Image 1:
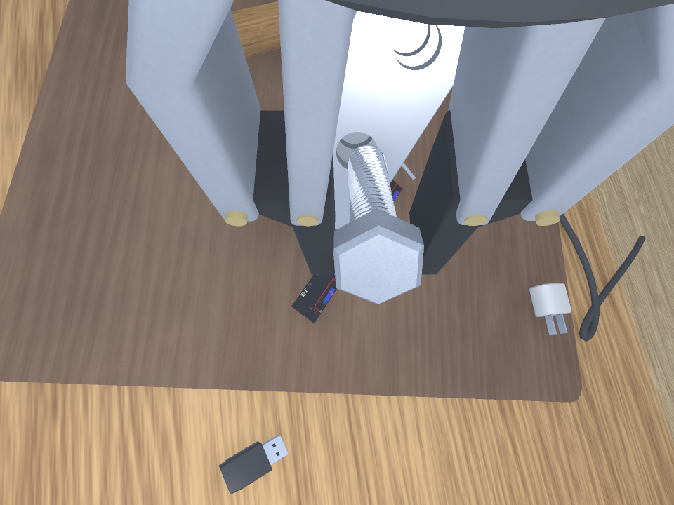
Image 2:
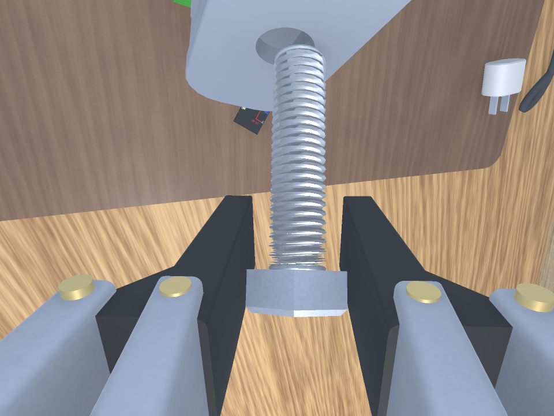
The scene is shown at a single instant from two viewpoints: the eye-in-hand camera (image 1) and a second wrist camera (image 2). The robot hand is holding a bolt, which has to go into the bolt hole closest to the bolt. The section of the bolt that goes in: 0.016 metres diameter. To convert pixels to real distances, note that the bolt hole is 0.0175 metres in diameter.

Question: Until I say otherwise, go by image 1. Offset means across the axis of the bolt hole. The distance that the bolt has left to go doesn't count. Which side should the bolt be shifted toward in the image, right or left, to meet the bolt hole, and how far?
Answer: Left, 3.8 mm
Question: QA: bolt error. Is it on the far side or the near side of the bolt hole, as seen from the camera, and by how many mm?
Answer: Far side, 4.4 mm
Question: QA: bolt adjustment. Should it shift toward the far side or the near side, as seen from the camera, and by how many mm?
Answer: Near side, 4.4 mm
